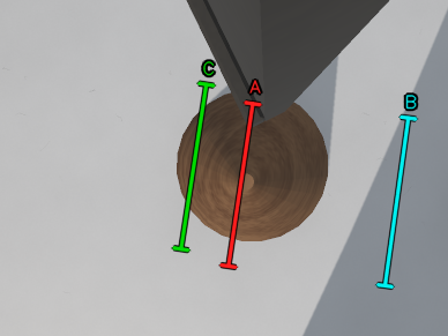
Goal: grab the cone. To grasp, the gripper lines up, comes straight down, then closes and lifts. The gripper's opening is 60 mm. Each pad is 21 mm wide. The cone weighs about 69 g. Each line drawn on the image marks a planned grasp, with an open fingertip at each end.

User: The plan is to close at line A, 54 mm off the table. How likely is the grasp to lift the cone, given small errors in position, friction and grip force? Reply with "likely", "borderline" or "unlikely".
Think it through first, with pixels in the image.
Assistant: Open fingertips: [228, 266] and [252, 103]
Way in: clear.
The fingers overlap it by 24 mm from their tips.
Width at the pads: 24 mm
Once gripped, the pads press on it about 25° from head-on.
Weight: about 69 g
Center of mass: [251, 168], 1 mm horizontally from the middle of where it's gripped
The pads can hold that.
Answer: likely
